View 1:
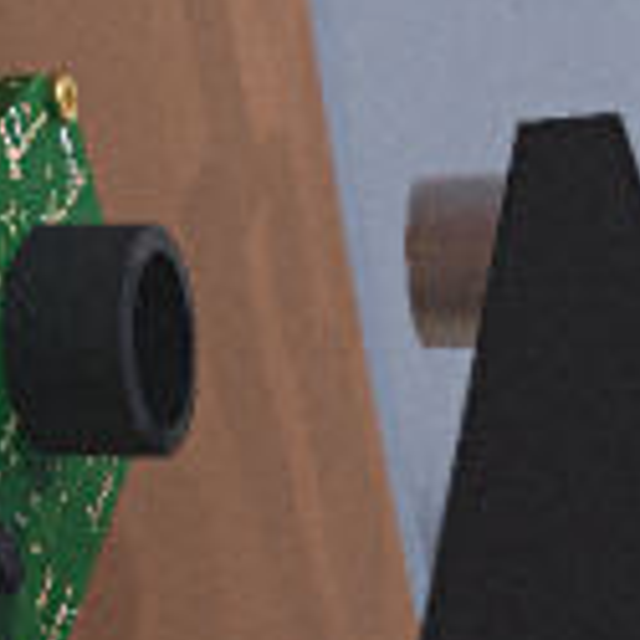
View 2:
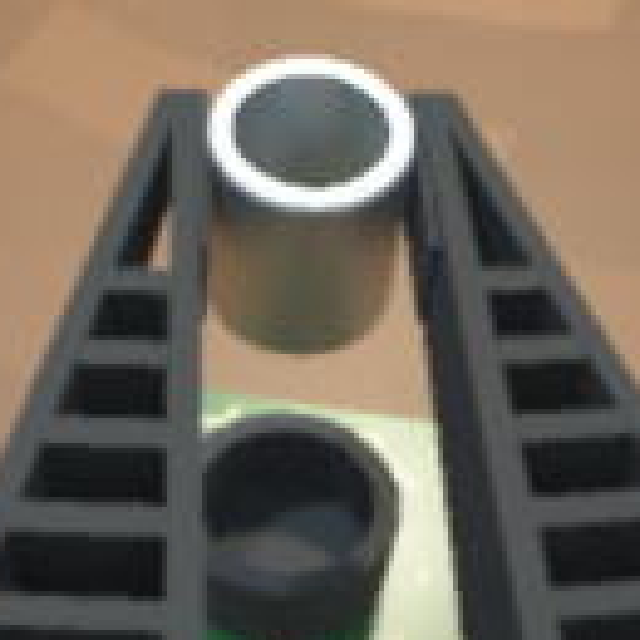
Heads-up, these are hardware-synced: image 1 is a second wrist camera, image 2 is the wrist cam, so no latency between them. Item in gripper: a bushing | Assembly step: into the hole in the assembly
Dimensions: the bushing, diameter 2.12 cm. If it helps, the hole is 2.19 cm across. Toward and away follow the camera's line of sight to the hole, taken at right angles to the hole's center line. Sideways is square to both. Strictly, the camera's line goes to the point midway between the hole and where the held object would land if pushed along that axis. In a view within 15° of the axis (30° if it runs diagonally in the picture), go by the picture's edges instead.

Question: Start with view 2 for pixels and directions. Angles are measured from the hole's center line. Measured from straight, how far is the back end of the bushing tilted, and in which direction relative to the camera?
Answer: 3.8°, toward the camera
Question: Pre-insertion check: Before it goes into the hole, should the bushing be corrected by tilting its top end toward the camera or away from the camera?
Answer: Its top end should be tilted 3.8° away from the camera.
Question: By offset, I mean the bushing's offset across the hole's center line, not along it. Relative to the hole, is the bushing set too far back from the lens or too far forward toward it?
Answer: Too far back from the lens, 11 mm.
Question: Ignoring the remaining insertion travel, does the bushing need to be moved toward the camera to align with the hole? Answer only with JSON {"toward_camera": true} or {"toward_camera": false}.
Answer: {"toward_camera": true}
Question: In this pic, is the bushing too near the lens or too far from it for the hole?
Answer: Too far
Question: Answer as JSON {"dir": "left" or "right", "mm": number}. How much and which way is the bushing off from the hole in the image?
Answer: {"dir": "left", "mm": 2}
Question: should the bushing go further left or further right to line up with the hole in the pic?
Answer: further right
